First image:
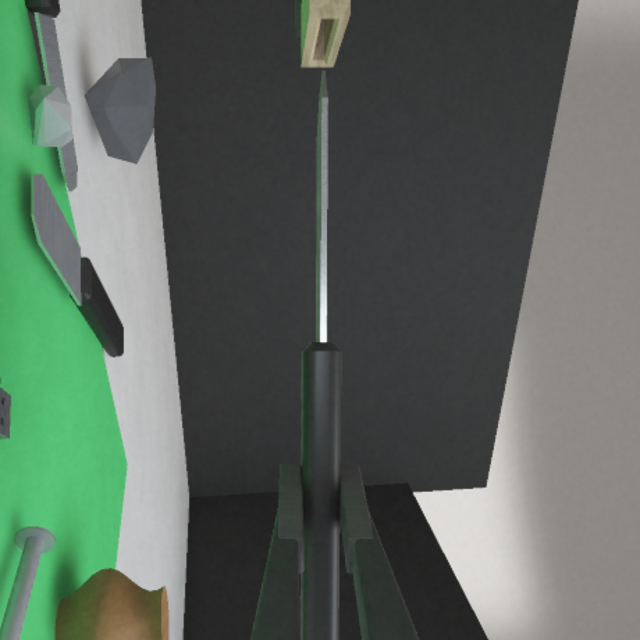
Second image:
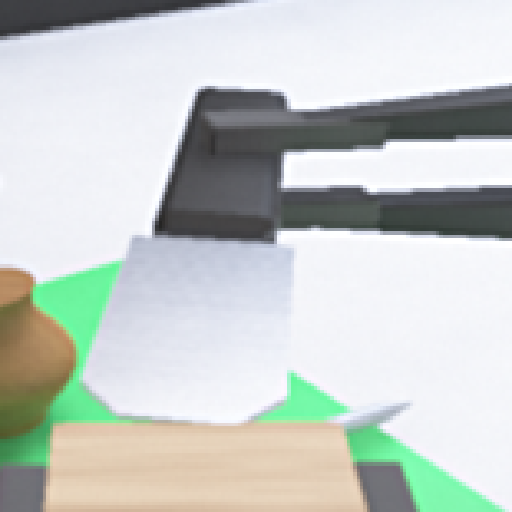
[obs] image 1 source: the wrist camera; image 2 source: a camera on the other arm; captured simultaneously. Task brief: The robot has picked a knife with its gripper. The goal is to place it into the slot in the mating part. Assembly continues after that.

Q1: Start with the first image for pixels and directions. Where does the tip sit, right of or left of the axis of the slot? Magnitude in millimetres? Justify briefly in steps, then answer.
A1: Tip at x=322, y=84, slot at x=322, y=44
Gap along the axis ≈ 7.8 mm
Pushed straight in, it lands at x=322, y=47
Its miss has a component of 0.1 px left
Scale that way ≈ 4.36 px/mm
Offset = 0.1 / 4.36 = 0.0 mm
=> 0.0 mm
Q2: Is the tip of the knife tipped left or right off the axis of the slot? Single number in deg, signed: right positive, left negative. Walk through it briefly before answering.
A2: Tip at x=322, y=84
50 mm back along its center line: x=320, y=300
If it were straight, that would be at x=318, y=300
The difference has a component of 2.1 px right
At about 4.02 px/mm, that's 2.1 / 4.02 = 0.5 mm
Its tail end leans asin(0.5 / 50) = 1° that way, so its tip points left
=> -1
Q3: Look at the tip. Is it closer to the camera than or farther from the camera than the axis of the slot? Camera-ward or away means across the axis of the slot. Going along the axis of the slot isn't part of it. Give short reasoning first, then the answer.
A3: The first image: tip at x=322, y=84, slot at x=322, y=44
The second image: tip at x=176, y=421, slot at x=196, y=454
Let g be the gap along the axis, d the offset away from the first image's camera, and s the offset to the right in the first image
s ≈ 0.0 mm
In the first image it looks 8.1 mm out along the axis: 0.95 g + 0.31 d = 8.1
In the second image it looks -2.0 mm across the axis (right is positive): -0.98 d + 0.17 s = -2.0
Solving: g = 7.9 mm, d = 2.0 mm
=> farther
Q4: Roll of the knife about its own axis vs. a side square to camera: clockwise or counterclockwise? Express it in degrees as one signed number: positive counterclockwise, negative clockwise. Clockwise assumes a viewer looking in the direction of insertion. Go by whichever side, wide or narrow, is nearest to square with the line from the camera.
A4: -3
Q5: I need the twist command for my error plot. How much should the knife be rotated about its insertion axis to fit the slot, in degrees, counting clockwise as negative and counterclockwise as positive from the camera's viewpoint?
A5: -2°
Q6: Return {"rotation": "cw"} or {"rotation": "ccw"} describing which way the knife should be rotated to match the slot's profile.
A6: {"rotation": "cw"}
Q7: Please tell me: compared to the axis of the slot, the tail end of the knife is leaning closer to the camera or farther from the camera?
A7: closer
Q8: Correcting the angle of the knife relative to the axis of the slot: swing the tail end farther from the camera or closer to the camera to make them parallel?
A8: farther
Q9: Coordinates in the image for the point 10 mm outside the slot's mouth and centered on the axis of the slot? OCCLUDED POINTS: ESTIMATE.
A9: x=322, y=92
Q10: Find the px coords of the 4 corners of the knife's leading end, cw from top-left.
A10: x=322, y=70, x=325, y=70, x=321, y=96, x=319, y=97
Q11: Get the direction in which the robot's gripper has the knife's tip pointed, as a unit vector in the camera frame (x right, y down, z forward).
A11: [0.00, -0.99, -0.11]
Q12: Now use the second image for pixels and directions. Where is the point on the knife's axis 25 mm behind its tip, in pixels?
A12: x=194, y=336
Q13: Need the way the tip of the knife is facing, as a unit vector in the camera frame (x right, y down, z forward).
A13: [-0.12, 0.43, -0.89]
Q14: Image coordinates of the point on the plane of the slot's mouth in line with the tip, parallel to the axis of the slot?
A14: x=178, y=453
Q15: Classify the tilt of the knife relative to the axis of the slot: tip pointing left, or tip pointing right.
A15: left
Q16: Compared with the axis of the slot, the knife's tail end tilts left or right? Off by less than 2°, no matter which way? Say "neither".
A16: right
